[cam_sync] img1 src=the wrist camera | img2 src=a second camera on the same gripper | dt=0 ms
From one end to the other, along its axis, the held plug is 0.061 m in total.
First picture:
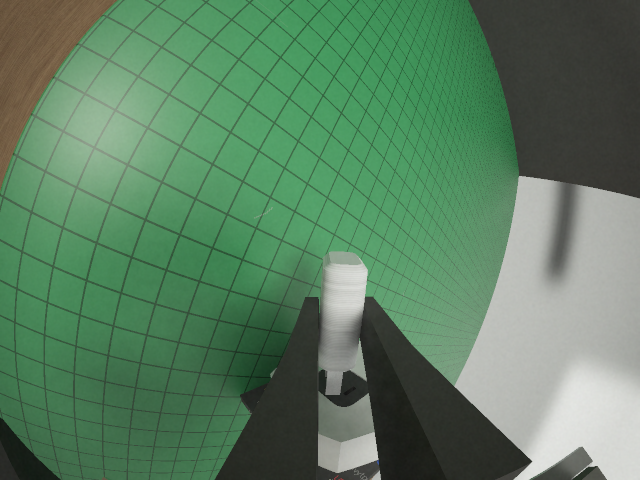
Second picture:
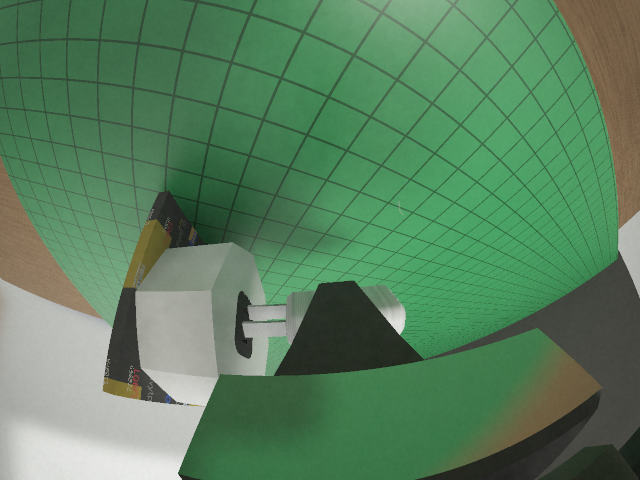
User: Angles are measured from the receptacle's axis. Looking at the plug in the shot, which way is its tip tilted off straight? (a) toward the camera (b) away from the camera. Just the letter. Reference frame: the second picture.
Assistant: a

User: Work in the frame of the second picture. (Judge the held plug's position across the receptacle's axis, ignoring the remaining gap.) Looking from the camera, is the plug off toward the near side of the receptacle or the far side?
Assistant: Near side

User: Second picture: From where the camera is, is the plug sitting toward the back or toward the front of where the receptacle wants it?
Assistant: front

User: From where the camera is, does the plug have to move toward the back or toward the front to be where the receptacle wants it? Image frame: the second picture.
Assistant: back

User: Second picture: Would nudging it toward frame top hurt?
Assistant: Yes

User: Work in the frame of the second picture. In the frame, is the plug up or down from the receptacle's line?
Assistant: It's up from the line in the frame.

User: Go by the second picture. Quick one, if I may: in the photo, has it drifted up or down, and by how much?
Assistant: Up, 2.0 mm
